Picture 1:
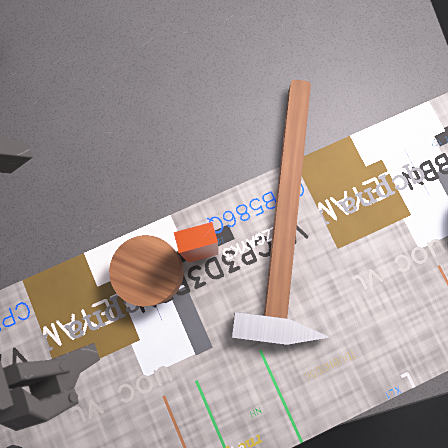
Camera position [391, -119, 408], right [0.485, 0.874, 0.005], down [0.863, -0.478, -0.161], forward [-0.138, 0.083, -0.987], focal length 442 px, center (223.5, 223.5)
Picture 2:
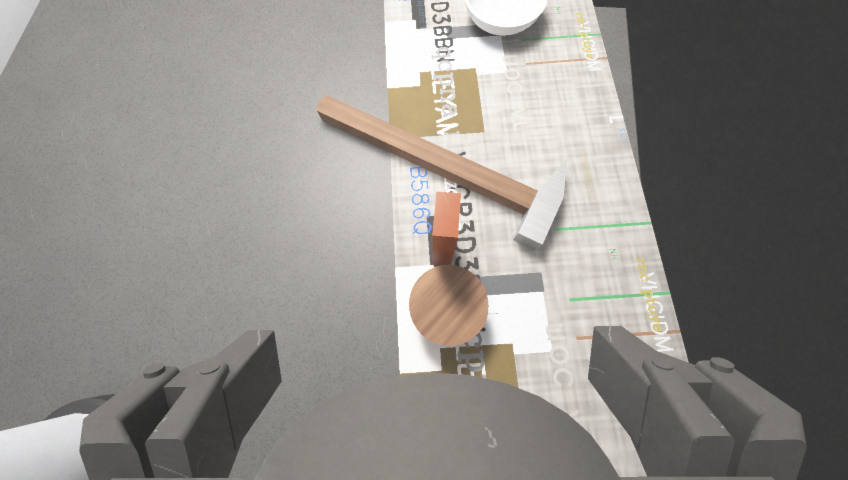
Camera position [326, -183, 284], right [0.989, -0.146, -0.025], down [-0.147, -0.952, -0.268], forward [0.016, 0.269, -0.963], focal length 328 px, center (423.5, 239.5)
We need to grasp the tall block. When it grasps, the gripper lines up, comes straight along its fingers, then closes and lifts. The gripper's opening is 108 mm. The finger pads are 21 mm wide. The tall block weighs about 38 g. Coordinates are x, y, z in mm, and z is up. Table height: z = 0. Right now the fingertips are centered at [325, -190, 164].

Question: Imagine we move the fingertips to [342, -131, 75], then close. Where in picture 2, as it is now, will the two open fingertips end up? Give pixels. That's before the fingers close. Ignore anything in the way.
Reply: [362, 249] and [527, 246]

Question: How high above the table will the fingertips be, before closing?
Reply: 75 mm

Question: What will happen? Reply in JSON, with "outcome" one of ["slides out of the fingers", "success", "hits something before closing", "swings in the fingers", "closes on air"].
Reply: {"outcome": "success"}
